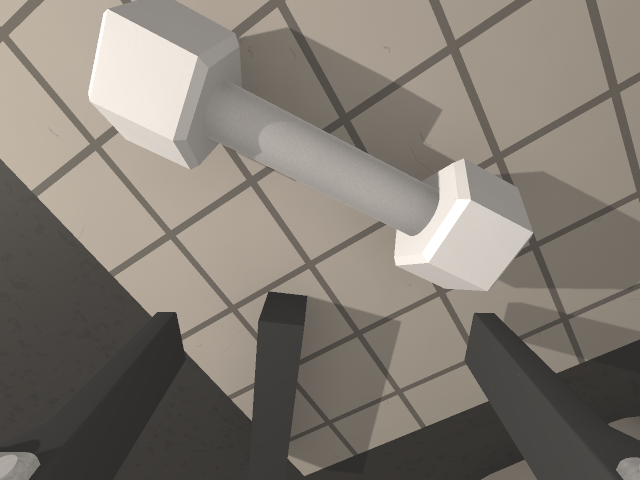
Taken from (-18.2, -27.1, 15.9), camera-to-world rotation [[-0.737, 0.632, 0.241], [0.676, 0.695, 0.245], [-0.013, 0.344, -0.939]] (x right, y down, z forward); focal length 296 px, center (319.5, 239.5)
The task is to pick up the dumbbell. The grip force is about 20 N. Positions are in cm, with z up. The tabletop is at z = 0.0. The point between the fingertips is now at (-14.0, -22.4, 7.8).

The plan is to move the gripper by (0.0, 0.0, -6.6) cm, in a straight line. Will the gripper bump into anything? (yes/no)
yes

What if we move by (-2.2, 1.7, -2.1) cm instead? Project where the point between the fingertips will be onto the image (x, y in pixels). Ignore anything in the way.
(394, 299)
